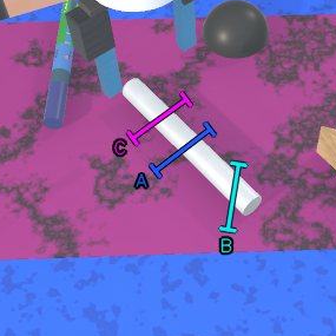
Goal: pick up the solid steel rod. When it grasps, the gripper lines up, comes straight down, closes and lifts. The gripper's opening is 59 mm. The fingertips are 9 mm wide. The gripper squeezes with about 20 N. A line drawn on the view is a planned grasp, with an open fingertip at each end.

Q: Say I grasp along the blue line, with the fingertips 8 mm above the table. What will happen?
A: It's held firmly, and lifts cleanly.
